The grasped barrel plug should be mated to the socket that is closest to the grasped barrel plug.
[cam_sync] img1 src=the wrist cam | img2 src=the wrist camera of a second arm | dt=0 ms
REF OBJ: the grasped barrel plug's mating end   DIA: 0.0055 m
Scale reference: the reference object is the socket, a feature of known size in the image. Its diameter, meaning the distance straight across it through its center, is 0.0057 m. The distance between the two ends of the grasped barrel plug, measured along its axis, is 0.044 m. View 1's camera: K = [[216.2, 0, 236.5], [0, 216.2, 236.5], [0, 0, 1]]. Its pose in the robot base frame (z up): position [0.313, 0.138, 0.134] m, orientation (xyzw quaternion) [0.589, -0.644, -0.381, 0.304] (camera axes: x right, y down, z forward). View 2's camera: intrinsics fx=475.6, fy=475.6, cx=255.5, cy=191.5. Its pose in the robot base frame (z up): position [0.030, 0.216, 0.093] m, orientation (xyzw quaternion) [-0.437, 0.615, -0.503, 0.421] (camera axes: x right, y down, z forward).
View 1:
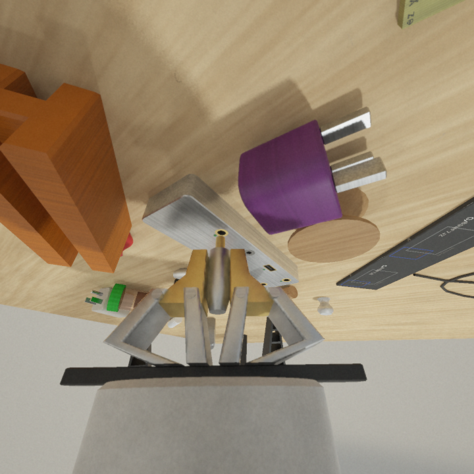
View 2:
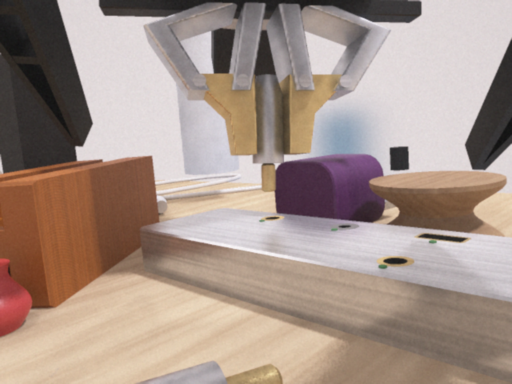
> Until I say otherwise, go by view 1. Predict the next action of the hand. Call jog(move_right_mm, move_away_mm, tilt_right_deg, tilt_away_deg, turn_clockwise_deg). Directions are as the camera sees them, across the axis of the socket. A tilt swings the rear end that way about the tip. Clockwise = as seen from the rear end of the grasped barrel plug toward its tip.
jog(0.3, 8.8, -3, 5, 0)
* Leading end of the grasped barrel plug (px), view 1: [220, 237]
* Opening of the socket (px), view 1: [221, 232]
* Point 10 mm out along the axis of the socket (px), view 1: [220, 246]
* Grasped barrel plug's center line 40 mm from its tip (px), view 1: [217, 303]
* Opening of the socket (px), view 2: [272, 218]
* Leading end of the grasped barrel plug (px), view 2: [268, 191]
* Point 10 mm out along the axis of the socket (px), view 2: [270, 191]
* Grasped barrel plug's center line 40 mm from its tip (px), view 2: [266, 87]
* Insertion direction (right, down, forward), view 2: [0.08, 0.99, 0.14]
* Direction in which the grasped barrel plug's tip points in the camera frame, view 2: [0.02, 1.00, 0.05]
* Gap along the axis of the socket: 8.9 mm
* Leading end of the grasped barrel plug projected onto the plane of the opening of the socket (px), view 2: [270, 214]
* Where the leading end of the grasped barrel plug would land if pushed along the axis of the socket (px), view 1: [221, 225]
